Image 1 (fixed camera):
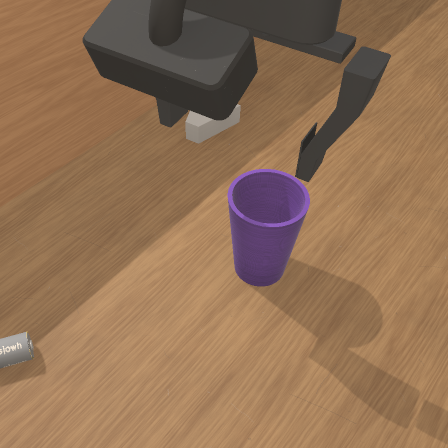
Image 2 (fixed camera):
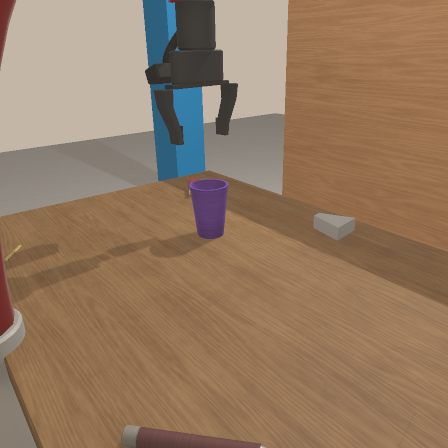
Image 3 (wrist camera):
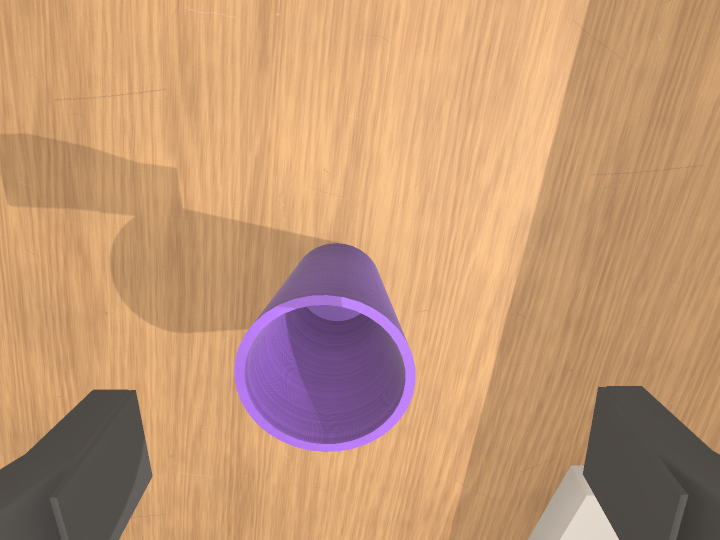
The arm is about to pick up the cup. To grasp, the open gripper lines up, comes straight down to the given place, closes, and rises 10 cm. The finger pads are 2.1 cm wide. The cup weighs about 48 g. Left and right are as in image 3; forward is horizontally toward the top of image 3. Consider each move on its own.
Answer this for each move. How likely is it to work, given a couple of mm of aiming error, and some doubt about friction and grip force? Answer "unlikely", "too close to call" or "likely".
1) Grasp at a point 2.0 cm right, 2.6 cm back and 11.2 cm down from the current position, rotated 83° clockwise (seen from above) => unlikely
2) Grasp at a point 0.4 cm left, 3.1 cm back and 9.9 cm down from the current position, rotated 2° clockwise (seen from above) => likely
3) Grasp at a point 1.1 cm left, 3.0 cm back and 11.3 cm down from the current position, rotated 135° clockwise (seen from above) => likely
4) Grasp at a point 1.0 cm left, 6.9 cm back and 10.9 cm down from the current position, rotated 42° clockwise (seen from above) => unlikely
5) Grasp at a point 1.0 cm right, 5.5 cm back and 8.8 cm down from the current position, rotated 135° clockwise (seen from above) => unlikely
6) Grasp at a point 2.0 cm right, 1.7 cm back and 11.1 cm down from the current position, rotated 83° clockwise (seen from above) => unlikely
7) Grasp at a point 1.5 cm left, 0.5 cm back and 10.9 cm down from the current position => too close to call
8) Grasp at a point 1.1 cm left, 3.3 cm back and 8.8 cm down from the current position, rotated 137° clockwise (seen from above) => likely
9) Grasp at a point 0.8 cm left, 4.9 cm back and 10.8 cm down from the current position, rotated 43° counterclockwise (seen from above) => likely
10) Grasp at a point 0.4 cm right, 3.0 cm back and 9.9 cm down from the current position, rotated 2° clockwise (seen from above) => unlikely
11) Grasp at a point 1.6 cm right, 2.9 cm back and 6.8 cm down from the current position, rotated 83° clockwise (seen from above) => unlikely
